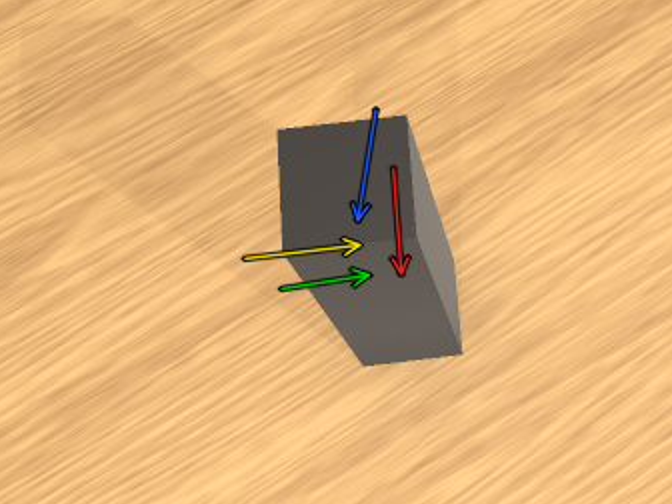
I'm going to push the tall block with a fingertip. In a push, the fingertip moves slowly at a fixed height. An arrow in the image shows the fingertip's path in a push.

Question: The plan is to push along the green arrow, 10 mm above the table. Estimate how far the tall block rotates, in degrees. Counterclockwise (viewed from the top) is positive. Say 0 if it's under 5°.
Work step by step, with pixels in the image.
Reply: The push goes from [280, 288] to [368, 275].
In the image, it goes mostly right.
The center of mass is at [382, 257]. Projected to the push's height, it's at [405, 304].
The push's line passes above the center of mass.
Pushing right, above the center of mass, turns it clockwise.
Answer: -21
